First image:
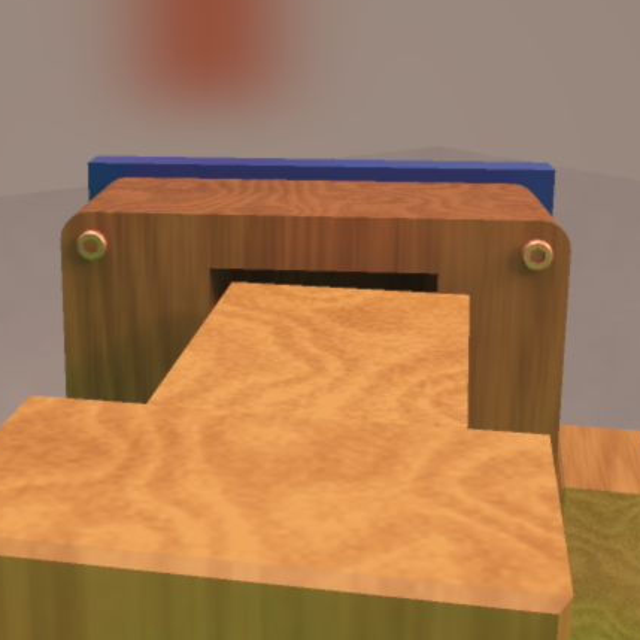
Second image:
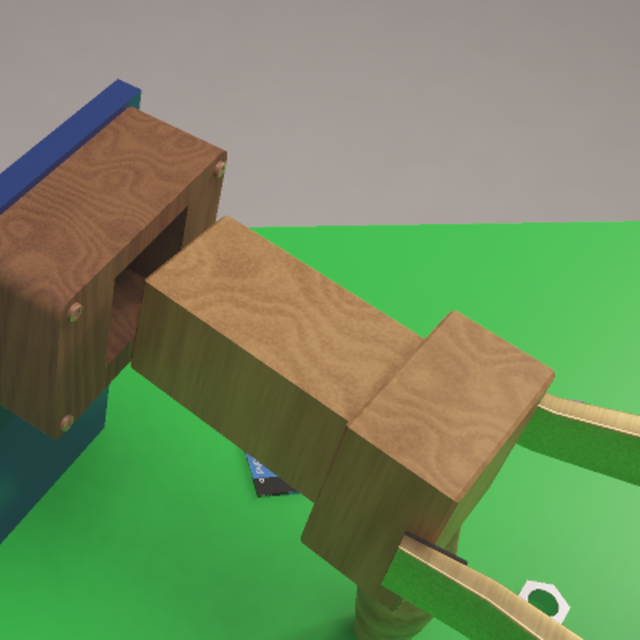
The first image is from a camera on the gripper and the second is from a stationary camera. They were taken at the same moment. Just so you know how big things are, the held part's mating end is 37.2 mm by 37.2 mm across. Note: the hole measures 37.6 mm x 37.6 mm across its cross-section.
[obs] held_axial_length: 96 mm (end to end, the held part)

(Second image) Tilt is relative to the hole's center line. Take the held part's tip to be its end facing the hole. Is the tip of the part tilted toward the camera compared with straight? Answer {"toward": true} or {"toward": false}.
{"toward": false}

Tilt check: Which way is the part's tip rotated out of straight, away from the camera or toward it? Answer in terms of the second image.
The tip is rotated 2° away from the camera.

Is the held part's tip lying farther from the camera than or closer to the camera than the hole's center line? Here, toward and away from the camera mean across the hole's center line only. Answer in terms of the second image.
farther

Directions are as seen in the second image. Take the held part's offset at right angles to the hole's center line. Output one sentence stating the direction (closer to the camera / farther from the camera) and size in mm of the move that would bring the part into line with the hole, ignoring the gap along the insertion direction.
Move it 3 mm closer to the camera.
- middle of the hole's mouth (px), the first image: (320, 378)
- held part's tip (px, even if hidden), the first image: (347, 396)
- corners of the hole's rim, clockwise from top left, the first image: (209, 268), (438, 273), (429, 486), (210, 478)
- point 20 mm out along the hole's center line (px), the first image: (317, 424)
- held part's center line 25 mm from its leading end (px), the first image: (328, 464)
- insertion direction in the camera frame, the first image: [0.09, -0.22, 0.97]
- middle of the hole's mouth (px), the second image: (146, 286)
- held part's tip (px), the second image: (175, 289)
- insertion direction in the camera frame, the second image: [-0.80, -0.43, 0.42]
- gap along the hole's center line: 7 mm
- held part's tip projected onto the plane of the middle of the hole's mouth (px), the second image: (155, 278)
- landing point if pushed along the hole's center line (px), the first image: (347, 380)

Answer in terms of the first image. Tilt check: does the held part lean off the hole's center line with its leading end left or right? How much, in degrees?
6 degrees right

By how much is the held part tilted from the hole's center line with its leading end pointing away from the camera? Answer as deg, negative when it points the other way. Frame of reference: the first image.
-2

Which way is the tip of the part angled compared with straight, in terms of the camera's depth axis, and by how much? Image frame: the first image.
Toward the camera, 2°
